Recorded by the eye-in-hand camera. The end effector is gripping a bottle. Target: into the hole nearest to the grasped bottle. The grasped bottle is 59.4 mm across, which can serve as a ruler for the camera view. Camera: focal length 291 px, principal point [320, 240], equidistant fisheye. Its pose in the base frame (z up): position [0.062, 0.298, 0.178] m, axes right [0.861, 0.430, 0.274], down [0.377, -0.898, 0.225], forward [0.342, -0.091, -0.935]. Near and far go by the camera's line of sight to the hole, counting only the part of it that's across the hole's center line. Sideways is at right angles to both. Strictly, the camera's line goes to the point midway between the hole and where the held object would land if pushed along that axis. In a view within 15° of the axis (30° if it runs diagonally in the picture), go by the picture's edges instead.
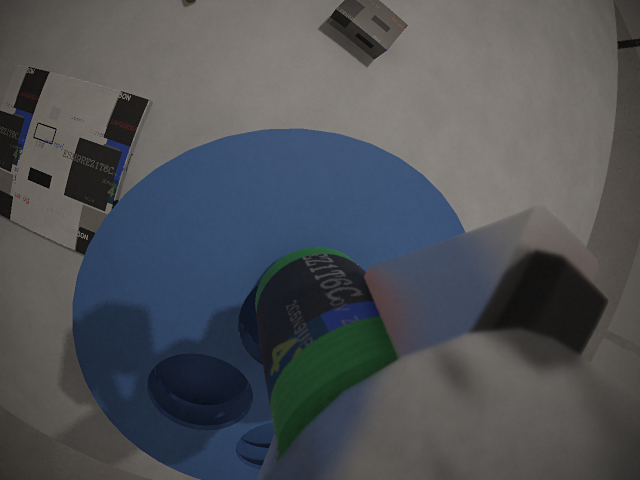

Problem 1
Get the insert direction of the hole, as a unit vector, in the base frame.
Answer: [0.00, 0.00, -1.00]
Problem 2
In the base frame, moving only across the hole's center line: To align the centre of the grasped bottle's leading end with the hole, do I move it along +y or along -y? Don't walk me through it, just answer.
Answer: -y
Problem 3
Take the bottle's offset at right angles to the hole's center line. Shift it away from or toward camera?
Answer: Away
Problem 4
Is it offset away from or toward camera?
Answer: Toward
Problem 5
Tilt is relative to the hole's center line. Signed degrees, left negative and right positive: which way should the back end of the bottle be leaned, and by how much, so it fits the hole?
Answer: +2°
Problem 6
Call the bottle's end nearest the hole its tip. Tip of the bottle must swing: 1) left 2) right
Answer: 1
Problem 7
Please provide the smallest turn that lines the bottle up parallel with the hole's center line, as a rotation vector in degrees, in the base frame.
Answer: [-2, 0, 0]
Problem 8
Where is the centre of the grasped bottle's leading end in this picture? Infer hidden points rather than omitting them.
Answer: [312, 300]
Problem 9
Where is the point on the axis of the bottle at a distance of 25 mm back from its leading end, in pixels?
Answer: [325, 325]
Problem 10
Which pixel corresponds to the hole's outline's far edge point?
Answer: [321, 364]
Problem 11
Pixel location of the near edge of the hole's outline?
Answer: [272, 274]
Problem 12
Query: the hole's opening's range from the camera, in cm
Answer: 16.0 cm
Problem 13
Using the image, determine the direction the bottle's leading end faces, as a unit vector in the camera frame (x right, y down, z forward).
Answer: [-0.25, -0.25, 0.93]
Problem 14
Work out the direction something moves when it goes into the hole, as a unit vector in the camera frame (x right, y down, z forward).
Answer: [-0.27, -0.23, 0.94]
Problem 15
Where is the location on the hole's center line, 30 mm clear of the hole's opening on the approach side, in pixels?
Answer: [313, 356]
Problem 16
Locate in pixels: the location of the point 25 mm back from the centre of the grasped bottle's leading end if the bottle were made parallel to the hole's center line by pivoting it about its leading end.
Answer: [326, 323]
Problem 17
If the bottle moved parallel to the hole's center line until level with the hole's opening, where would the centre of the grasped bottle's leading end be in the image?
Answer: [311, 298]
